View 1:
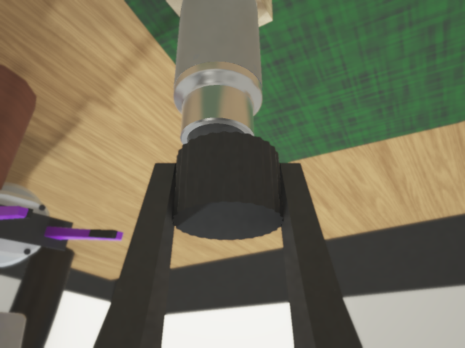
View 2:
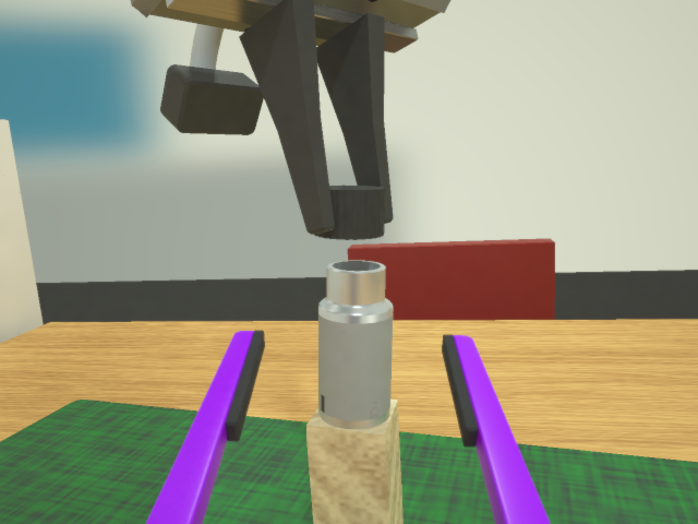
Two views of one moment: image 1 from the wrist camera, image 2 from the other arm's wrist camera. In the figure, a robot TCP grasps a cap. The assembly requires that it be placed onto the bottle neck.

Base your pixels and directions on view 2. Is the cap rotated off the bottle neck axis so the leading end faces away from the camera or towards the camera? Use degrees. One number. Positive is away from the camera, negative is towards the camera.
0
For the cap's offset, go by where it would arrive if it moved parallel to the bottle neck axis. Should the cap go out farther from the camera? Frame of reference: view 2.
No
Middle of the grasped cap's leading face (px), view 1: (227,160)
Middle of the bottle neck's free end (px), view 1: (217,141)
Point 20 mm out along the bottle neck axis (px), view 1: (216,194)
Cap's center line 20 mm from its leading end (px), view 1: (227,222)
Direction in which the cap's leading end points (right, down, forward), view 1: [0.00, -0.88, 0.47]
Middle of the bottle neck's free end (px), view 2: (356,265)
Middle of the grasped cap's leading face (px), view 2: (348,234)
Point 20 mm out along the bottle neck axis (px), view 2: (356,219)
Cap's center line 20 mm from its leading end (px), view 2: (349,188)
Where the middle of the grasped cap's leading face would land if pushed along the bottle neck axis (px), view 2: (348,261)
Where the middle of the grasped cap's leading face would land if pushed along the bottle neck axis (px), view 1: (227,127)
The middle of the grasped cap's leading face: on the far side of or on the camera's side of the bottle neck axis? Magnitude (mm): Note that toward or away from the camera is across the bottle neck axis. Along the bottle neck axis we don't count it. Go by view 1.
Camera's side, 8.3 mm
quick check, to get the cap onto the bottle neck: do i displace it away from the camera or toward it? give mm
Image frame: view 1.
away from the camera, 8.3 mm
